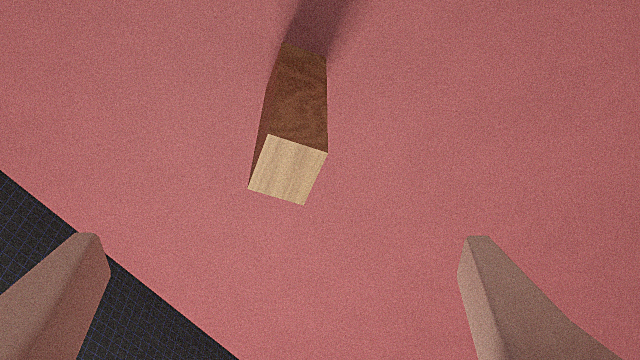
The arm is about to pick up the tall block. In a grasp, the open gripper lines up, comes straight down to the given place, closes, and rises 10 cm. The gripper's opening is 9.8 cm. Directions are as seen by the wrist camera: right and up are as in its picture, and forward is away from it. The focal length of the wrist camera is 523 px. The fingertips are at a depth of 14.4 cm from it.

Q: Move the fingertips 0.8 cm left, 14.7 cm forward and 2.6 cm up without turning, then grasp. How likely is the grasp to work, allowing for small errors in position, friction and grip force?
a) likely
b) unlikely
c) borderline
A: a

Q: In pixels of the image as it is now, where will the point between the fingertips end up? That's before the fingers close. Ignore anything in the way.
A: (287, 170)

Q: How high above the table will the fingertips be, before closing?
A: 12.1 cm

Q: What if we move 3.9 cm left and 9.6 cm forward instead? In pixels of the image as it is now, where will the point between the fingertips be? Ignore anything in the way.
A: (213, 225)

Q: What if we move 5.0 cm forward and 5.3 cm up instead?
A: (292, 92)

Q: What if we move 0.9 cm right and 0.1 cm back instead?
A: (316, 255)

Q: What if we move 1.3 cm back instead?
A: (279, 262)

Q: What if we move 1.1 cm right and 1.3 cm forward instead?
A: (322, 248)

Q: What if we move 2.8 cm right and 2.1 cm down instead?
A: (383, 333)

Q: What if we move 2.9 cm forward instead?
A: (289, 242)
